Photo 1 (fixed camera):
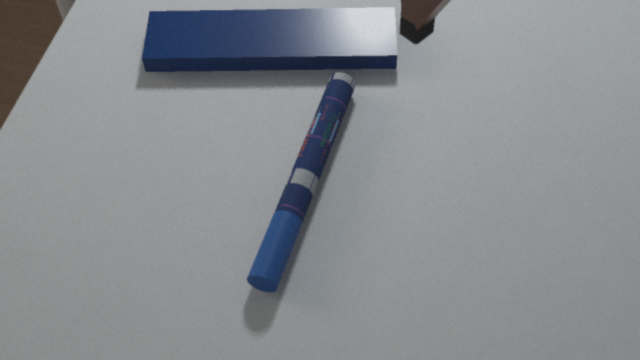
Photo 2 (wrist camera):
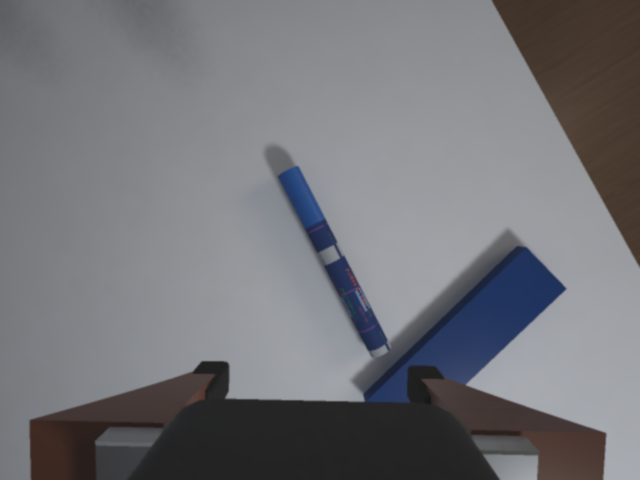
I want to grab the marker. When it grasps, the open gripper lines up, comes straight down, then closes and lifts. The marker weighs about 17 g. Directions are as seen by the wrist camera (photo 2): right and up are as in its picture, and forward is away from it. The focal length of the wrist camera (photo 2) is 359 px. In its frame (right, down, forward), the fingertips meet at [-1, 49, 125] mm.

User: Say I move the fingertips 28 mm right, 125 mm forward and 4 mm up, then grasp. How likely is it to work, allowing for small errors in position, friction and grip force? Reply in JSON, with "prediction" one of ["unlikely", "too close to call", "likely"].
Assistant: {"prediction": "too close to call"}

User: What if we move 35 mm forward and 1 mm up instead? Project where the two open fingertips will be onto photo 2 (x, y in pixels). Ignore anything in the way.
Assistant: [249, 344] and [387, 347]

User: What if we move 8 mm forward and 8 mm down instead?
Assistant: [235, 390] and [401, 394]

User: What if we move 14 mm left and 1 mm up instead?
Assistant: [190, 373] and [367, 377]

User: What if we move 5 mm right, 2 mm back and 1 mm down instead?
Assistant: [241, 381] and [421, 385]

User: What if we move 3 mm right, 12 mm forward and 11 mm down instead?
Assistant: [243, 393] and [406, 397]

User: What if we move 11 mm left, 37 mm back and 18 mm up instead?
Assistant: [146, 363] and [397, 369]

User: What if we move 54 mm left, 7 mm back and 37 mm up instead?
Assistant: [62, 273] and [248, 277]

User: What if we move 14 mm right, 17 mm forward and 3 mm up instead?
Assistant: [275, 352] and [430, 355]
